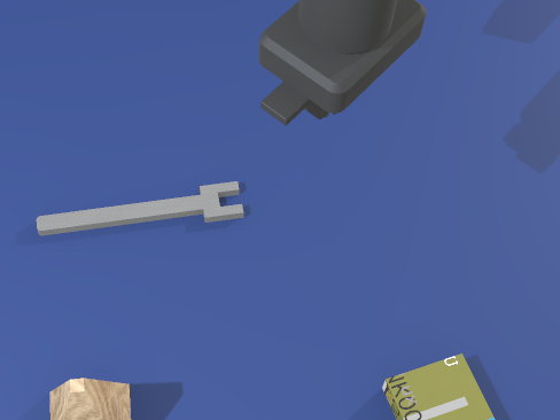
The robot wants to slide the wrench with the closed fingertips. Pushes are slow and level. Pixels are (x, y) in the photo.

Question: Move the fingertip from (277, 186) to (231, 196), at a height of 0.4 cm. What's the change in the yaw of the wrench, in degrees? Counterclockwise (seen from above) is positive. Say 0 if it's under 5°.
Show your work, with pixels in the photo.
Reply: In the photo, it goes mostly left.
The center of mass is at (149, 211).
The push's line passes through the center of mass.
Pushing left, through the center of mass, slides it with almost no turn.
Answer: 0
